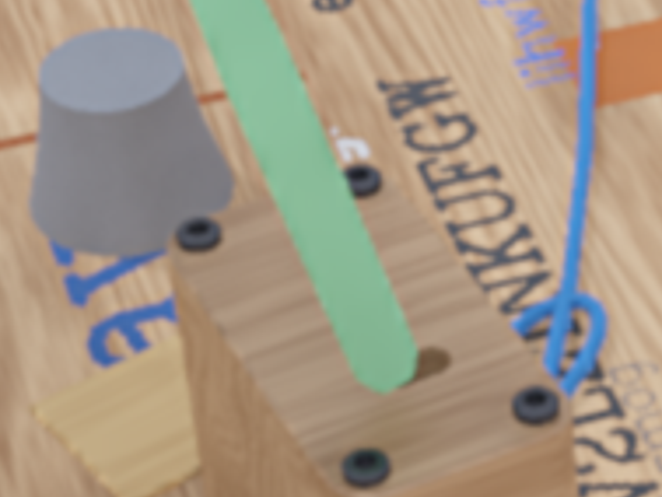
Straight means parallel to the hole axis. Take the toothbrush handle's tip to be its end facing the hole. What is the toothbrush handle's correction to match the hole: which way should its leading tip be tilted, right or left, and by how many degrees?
Left, 13 degrees
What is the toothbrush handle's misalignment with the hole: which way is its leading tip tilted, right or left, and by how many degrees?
Right, 13 degrees
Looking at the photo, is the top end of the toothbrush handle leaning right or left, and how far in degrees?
Left, 13°
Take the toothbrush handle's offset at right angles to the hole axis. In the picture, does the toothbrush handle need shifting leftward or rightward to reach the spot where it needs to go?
It needs shifting rightward.
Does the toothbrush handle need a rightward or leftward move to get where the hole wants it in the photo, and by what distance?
Rightward, 2.7 mm
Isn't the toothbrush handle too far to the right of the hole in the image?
No
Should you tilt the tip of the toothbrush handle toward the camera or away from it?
toward
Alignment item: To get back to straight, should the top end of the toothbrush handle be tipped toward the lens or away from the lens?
The top end should be tipped 2° away from the lens.
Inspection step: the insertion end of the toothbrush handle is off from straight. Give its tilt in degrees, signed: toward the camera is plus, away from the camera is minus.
-2°
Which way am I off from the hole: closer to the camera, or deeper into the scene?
Closer to the camera.
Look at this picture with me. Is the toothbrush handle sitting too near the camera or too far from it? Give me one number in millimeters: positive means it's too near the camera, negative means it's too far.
+5.3 mm
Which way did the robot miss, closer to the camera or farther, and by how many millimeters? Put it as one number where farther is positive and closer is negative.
-5.3 mm
